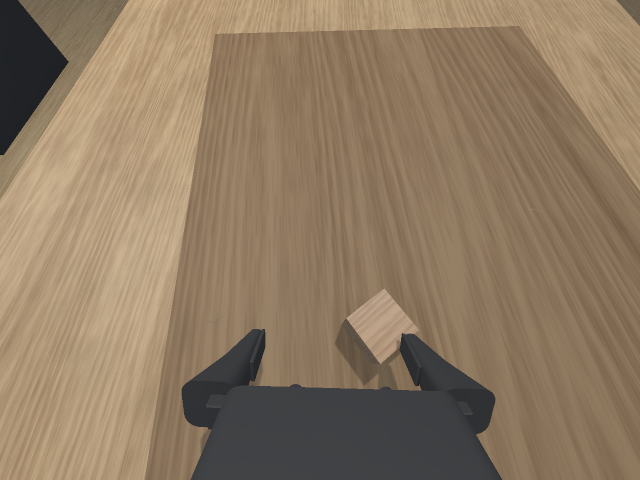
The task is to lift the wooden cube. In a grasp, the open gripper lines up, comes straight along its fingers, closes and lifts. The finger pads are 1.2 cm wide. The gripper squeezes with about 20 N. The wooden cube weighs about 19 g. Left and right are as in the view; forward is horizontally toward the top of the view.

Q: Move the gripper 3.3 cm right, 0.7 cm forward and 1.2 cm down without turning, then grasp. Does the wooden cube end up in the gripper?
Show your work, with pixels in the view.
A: Open fingertips: [321, 327] and [444, 331]
Their height above the table: 2.3 cm
Way in: clear.
The fingers overlap it by 1.6 cm from their tips.
Width at the pads: 4.2 cm
Once gripped, the pads press on it about 10° from head-on.
Weight: about 19 g
Center of mass: [376, 327]
The pads can hold that.
Answer: Yes
